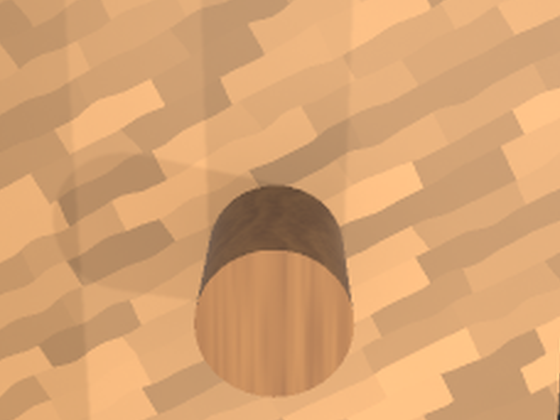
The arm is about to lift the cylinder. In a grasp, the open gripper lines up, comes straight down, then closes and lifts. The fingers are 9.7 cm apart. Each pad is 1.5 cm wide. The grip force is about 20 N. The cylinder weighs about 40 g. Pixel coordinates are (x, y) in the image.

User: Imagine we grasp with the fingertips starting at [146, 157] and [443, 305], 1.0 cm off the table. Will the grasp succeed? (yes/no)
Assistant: yes
